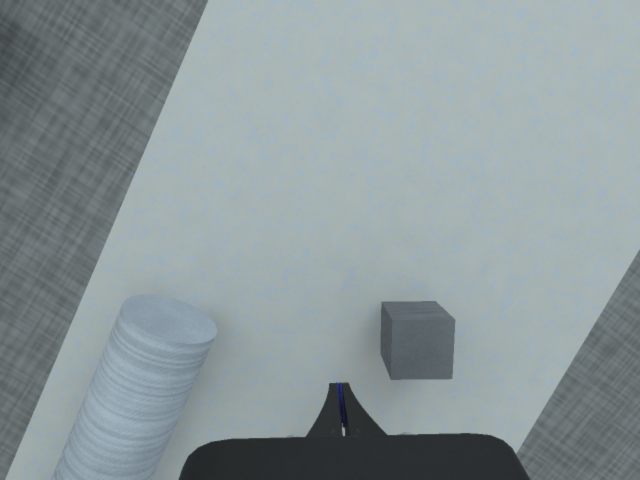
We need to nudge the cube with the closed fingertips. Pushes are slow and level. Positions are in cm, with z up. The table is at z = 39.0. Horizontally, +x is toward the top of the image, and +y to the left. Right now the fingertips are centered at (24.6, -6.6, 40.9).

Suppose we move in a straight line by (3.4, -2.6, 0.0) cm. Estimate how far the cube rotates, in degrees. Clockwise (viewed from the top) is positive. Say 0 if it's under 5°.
29

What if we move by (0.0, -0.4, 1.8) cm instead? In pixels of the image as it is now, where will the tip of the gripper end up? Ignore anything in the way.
(353, 410)

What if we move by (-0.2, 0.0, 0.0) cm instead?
(338, 391)

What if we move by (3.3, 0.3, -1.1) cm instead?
(331, 305)

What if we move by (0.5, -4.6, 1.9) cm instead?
(461, 397)

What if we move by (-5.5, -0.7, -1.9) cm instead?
(349, 471)

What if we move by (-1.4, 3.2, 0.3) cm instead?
(263, 421)
